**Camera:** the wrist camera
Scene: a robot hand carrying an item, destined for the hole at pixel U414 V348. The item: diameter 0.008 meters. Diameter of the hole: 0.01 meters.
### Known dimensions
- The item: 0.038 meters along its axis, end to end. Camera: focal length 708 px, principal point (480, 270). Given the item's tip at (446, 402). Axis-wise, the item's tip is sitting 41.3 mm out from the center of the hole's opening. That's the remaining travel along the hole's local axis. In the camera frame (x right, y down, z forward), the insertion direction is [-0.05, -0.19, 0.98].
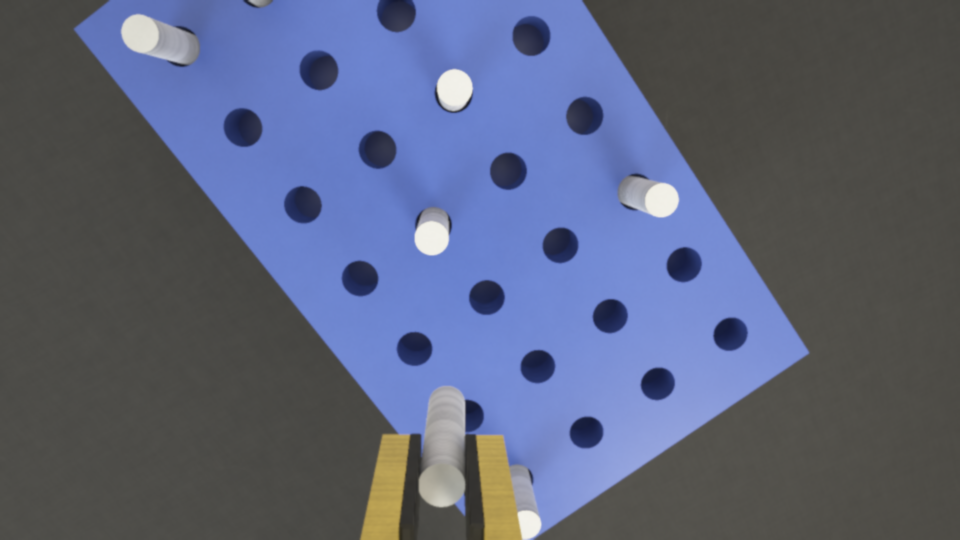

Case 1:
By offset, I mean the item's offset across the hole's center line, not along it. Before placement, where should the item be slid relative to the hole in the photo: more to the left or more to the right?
It should be slid more to the left.
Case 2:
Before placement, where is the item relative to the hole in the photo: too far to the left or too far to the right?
It's too far to the right.
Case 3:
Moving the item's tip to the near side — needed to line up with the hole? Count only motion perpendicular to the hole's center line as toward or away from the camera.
no
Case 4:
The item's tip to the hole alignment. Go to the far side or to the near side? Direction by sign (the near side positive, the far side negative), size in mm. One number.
-1
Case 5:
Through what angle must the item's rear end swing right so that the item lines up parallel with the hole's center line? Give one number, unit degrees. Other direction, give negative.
1
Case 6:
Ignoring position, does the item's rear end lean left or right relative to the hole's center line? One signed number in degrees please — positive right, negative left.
-1
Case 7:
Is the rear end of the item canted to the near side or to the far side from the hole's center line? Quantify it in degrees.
0°
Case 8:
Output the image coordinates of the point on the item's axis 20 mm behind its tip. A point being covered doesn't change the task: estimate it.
(444, 440)
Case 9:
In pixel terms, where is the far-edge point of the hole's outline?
(413, 366)
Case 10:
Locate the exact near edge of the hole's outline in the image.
(415, 331)
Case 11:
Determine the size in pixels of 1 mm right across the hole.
3.6
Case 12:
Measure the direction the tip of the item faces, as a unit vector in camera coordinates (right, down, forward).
[-0.02, -0.19, 0.98]
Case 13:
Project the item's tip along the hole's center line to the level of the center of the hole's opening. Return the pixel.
(446, 347)
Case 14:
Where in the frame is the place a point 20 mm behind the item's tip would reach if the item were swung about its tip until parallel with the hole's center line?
(446, 441)
